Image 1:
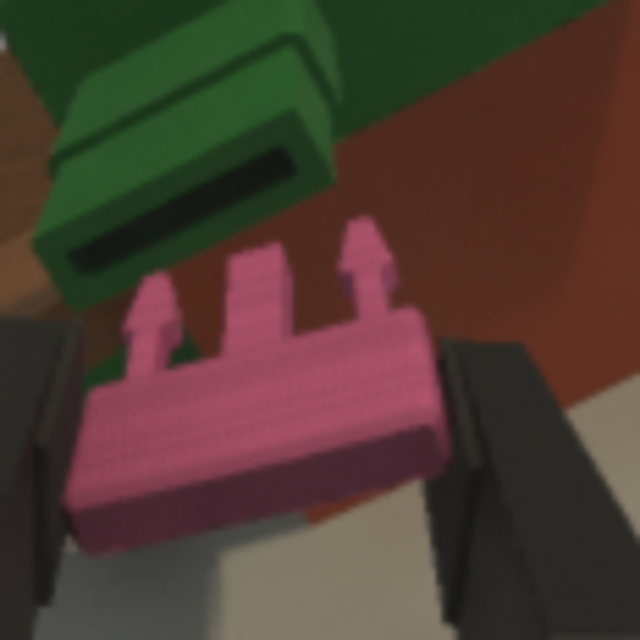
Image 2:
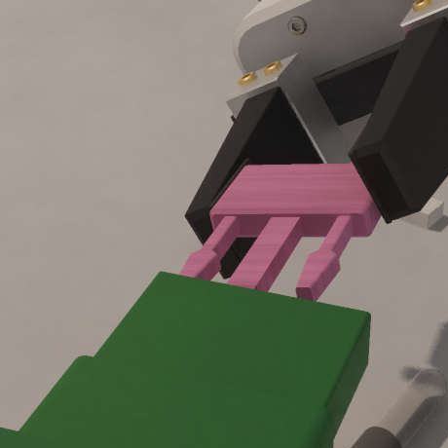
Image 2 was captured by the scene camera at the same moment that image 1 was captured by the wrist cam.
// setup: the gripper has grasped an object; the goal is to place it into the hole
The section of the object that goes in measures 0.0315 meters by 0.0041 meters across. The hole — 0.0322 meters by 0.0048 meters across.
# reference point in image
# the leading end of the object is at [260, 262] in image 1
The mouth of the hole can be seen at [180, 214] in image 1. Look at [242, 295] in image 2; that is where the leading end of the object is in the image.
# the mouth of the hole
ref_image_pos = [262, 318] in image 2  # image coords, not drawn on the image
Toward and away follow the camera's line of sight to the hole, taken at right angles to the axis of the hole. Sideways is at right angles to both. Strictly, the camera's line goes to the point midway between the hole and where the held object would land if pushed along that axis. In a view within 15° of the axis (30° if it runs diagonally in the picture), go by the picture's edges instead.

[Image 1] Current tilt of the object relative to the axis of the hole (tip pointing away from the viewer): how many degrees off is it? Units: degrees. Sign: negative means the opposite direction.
0
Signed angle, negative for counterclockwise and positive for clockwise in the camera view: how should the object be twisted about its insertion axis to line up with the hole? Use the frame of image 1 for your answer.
-12°
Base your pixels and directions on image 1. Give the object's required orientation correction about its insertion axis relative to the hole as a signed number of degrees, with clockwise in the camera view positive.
-12°
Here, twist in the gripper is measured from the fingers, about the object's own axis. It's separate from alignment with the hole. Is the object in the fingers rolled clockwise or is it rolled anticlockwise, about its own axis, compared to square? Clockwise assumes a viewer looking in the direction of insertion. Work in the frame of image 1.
anticlockwise
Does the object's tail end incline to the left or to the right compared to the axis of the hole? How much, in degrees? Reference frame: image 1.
0°
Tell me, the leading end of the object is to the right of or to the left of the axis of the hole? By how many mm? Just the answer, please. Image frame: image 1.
10 mm right
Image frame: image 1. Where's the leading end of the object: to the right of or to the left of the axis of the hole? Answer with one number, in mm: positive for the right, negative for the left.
10
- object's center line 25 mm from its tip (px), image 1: [258, 361]
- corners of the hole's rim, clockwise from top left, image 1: [63, 253], [282, 142], [300, 173], [82, 282]
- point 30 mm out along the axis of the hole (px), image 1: [163, 318]
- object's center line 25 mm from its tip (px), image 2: [284, 231]
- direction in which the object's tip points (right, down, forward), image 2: [-0.24, 0.49, -0.84]
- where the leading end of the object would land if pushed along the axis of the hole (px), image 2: [216, 334]
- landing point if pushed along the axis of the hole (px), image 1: [261, 220]
